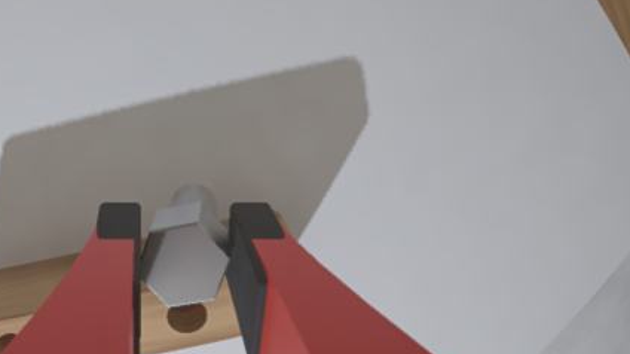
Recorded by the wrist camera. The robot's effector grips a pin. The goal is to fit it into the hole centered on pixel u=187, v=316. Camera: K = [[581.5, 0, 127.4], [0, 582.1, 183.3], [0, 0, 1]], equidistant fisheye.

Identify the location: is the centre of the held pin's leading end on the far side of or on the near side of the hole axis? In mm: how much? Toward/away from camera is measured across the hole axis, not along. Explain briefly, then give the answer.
Tip at (194, 204), hole at (187, 316)
Gap along the axis ≈ 8.7 mm
Pushed straight in, it lands at (191, 193)
Its miss has a component of 120.7 px to the near side
Scale that way ≈ 2.93 px/mm
Offset = 120.7 / 2.93 = 41.2 mm
=> Near side, 41.2 mm
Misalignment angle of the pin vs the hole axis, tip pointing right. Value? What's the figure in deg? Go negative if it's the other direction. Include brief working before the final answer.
Tip at (194, 204)
30 mm back along its center line: (187, 242)
If it were straight, that would be at (205, 252)
The difference has a component of 16.0 px left
At about 4.38 px/mm, that's 16.0 / 4.38 = 3.7 mm
Its tail end leans asin(3.7 / 30) = 7° that way, so its tip points right
=> +7
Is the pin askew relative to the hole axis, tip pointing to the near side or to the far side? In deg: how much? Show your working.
If it were straight, the pin would be seen about 22° from end-on
It's seen about 17° from end-on
Its tail end leans 22 - 17 = 5° to the near side, so its tip points to the far side
=> Far side, 5 degrees
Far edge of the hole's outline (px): (190, 333)
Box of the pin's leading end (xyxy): [177, 188, 210, 220]
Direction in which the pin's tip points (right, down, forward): [0.16, -0.26, 0.95]
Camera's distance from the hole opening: 18.8 cm
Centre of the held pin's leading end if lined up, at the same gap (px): (189, 331)
